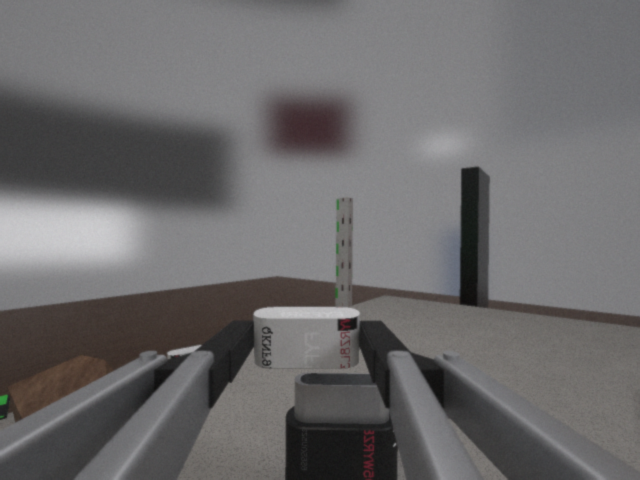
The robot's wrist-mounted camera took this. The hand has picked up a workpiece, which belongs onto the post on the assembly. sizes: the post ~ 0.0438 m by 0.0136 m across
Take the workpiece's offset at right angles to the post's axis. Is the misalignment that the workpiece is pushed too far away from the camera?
No
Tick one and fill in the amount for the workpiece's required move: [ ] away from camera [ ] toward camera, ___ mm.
Away from camera, 4.9 mm
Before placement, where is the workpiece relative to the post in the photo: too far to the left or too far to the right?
It's too far to the left.
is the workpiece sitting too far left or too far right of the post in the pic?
too far left
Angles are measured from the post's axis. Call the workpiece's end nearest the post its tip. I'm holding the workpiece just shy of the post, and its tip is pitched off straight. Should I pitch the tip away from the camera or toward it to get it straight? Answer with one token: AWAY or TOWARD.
TOWARD
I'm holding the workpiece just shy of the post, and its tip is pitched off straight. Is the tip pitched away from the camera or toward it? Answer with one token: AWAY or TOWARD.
AWAY
